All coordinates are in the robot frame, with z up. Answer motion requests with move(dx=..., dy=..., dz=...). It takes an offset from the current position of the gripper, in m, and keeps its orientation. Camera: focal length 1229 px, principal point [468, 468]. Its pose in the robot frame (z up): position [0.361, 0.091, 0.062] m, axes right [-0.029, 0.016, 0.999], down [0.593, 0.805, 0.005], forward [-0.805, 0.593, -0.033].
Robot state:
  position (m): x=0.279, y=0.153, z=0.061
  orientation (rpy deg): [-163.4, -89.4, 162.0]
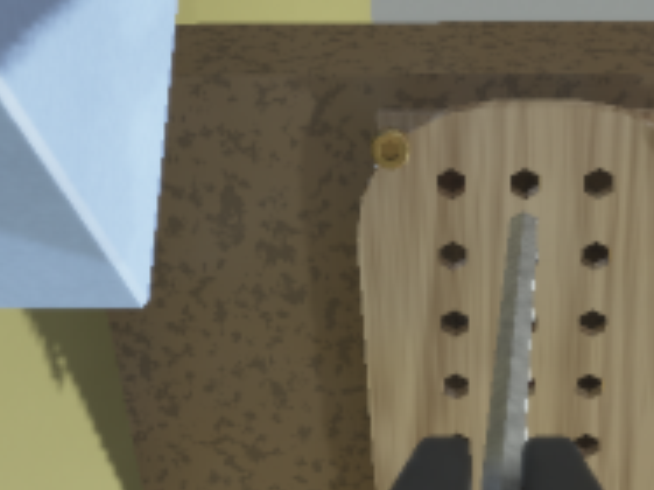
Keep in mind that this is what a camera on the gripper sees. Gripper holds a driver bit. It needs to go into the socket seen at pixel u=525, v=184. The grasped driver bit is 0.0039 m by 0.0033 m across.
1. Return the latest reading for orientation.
[-163.4, -89.4, 162.0]
